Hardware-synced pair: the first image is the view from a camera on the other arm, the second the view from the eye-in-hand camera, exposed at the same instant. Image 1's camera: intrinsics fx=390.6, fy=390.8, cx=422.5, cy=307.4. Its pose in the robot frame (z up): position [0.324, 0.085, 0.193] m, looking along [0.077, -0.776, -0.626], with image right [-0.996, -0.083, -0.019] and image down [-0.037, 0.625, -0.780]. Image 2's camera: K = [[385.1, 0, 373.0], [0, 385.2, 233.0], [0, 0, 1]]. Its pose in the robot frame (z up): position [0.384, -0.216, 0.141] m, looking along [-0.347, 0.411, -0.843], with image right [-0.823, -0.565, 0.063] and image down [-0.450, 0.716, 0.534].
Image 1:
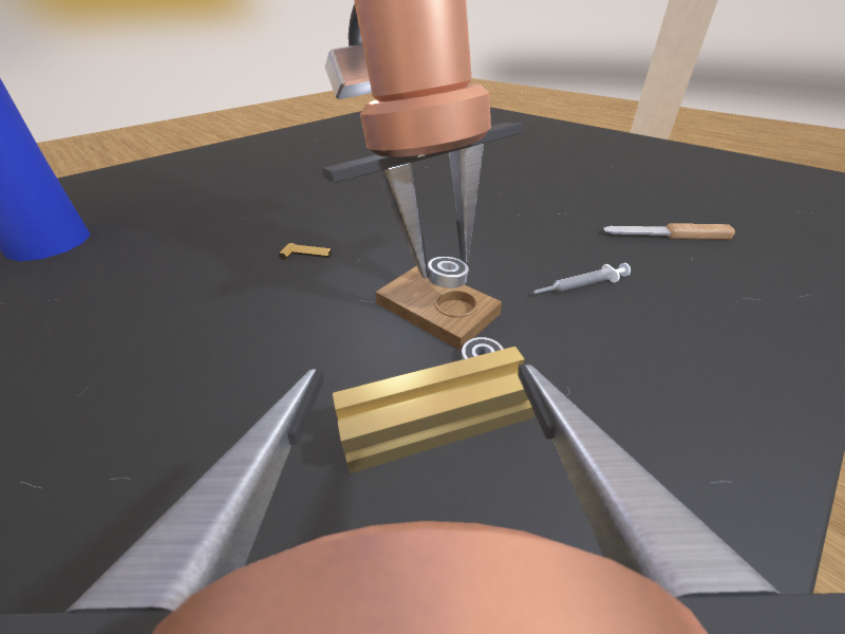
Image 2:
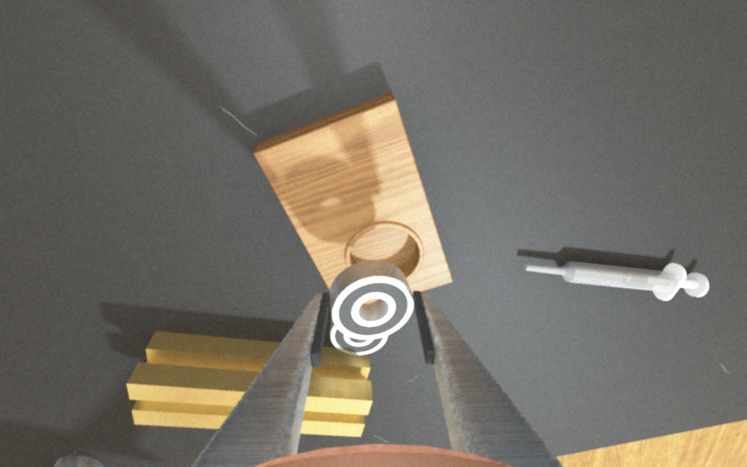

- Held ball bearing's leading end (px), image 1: (446, 277)
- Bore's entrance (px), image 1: (456, 302)
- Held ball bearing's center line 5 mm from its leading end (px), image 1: (447, 271)
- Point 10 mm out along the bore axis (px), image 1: (457, 291)
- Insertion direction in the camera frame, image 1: [0.02, 0.78, 0.63]
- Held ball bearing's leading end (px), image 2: (368, 292)
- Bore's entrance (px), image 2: (384, 257)
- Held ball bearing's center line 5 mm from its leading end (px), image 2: (371, 301)
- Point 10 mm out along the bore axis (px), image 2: (387, 272)
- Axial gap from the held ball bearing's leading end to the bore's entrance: 23 mm
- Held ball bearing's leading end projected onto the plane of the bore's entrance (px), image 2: (365, 253)
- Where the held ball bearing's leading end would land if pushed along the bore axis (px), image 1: (446, 303)

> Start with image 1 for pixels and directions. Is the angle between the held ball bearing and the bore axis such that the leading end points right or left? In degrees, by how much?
6° left

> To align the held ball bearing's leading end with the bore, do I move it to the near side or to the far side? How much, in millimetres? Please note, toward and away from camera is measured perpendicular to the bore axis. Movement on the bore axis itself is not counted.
3 mm to the far side

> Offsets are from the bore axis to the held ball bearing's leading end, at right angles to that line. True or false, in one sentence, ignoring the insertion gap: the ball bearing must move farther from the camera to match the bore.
True, it must move farther from the camera.

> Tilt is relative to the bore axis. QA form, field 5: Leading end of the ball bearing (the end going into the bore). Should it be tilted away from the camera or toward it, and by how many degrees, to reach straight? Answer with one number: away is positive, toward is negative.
4°

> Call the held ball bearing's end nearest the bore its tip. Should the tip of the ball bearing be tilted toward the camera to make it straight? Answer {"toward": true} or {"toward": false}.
{"toward": false}

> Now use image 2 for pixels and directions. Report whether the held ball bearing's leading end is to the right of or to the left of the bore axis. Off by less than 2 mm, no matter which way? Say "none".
Left

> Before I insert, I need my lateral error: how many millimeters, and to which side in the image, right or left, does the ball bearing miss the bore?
8 mm, left
